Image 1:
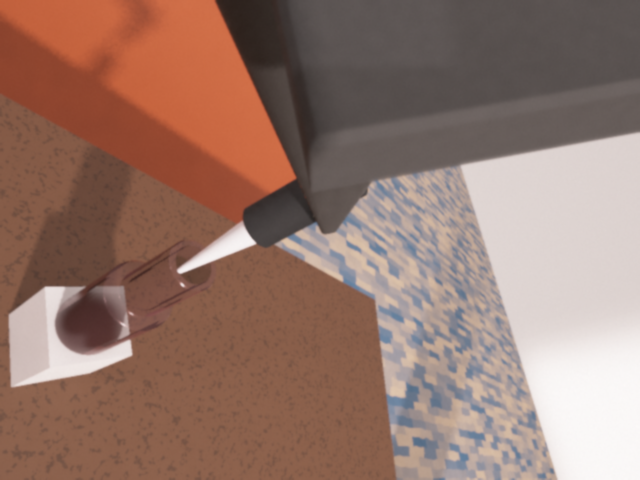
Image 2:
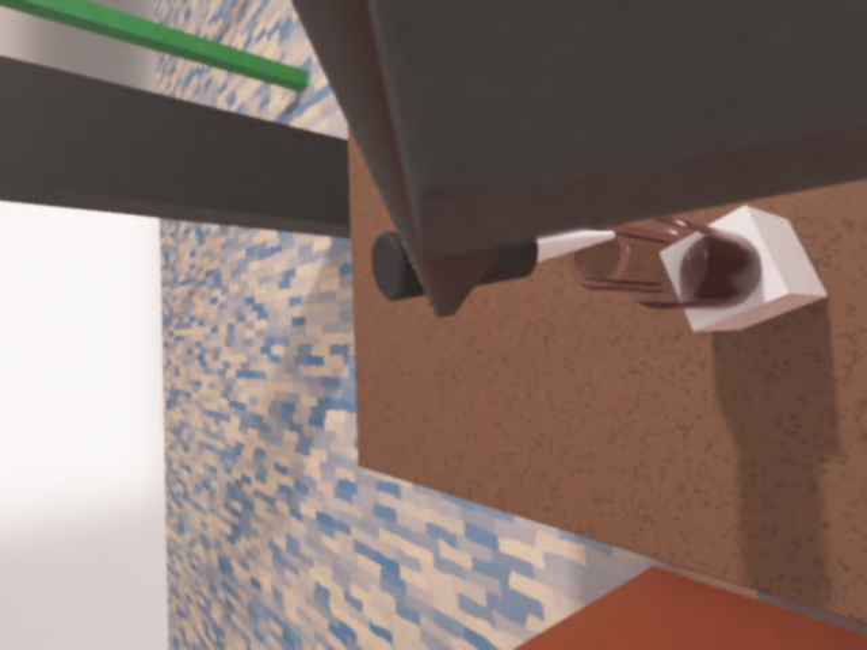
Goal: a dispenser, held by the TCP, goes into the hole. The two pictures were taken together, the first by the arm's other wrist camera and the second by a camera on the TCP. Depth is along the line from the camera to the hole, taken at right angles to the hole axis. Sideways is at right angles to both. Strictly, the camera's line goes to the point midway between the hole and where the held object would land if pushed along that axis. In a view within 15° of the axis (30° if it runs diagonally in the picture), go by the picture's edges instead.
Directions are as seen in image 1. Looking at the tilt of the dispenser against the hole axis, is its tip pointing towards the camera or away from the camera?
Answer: towards
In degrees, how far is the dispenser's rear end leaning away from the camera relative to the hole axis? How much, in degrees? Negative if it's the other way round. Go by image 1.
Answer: +13.4
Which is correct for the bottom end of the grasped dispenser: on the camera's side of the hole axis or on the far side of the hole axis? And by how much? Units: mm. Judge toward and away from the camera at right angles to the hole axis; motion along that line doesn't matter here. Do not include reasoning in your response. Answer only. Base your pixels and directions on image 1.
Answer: camera's side, 9.4 mm
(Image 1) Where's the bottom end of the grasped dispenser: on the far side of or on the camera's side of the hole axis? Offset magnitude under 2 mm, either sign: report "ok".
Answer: camera's side
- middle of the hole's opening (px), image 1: [194, 264]
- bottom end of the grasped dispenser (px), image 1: [179, 270]
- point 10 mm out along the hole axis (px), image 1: [207, 257]
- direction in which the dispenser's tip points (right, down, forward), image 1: [-0.85, 0.43, 0.31]
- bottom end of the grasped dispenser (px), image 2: [612, 235]
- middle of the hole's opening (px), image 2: [596, 255]
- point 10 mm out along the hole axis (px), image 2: [580, 253]
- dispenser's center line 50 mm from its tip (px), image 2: [503, 250]
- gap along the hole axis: 0.4 mm
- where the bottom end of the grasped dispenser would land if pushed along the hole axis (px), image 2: [613, 235]
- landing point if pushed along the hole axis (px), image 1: [178, 271]
